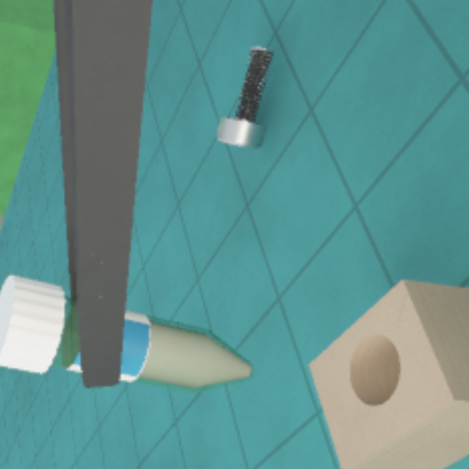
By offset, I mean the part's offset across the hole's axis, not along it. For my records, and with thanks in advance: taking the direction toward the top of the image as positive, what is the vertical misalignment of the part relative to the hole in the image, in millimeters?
-3 mm
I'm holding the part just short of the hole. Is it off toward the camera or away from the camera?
It's off toward the camera.
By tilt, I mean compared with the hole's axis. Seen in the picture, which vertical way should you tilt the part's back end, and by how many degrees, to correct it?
Down, 7°
